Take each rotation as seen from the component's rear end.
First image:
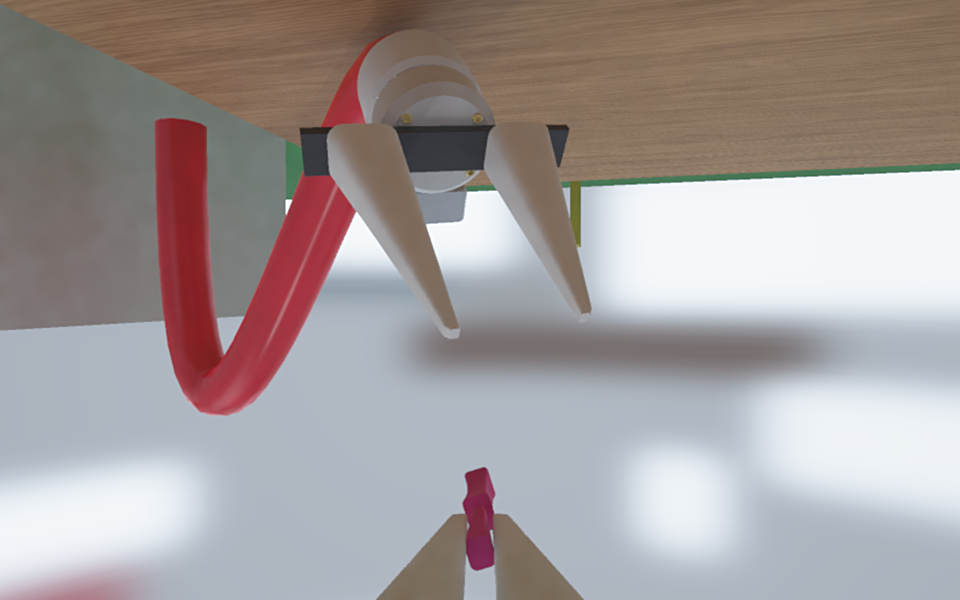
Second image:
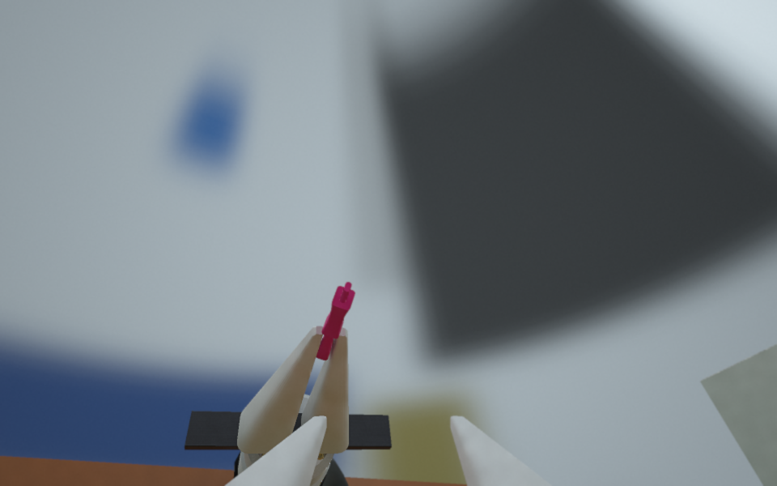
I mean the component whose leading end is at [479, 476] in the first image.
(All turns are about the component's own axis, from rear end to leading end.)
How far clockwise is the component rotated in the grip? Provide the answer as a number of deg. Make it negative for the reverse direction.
-17
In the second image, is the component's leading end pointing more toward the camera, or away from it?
Toward
